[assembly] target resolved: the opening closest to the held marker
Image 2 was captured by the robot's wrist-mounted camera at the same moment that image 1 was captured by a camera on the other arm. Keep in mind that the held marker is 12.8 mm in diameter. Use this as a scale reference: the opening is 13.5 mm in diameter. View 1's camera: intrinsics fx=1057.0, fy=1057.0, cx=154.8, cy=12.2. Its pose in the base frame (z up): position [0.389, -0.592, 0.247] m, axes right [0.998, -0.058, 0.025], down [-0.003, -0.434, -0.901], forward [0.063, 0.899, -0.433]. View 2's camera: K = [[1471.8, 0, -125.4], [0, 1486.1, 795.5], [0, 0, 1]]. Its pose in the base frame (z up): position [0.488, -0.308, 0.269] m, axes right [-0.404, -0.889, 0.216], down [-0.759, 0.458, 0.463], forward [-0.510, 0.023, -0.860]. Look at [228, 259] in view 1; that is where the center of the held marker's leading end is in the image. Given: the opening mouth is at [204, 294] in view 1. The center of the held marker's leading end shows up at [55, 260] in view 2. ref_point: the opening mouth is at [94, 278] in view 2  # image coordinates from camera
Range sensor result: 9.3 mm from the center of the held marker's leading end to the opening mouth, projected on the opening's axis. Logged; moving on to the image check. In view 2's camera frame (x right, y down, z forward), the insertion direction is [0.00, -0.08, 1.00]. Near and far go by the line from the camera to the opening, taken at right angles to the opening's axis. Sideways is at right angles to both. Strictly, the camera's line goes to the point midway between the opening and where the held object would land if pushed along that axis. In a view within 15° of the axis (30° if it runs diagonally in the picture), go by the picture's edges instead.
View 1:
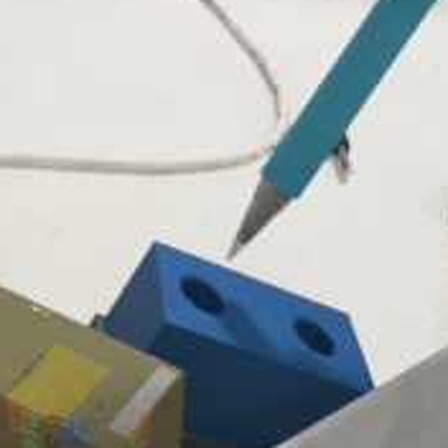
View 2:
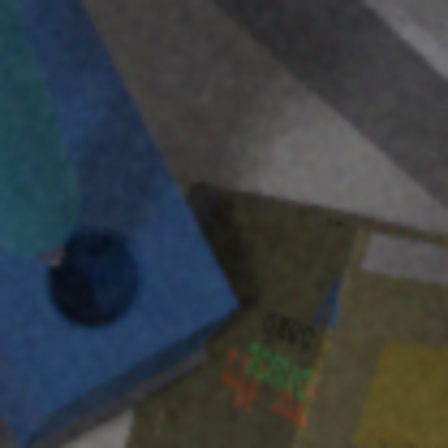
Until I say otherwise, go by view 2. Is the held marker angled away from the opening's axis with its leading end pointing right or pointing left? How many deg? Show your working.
Leading end at [55, 260]
30 mm back along its center line: [24, 191]
If it were straight, that would be at [85, 190]
The difference has a component of 55.1 px left
At about 8.21 px/mm, that's 55.1 / 8.21 = 6.7 mm
Its tail end leans asin(6.7 / 30) = 13° that way, so its leading end points right
Final answer: Right, 13°
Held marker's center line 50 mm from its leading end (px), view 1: [330, 110]
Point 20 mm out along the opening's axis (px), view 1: [240, 240]
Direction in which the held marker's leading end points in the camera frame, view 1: [-0.55, 0.83, 0.11]
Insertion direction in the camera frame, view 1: [-0.47, 0.81, 0.35]
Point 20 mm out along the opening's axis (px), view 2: [116, 238]
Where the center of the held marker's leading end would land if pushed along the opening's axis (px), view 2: [48, 278]
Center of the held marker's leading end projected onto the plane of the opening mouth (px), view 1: [211, 283]
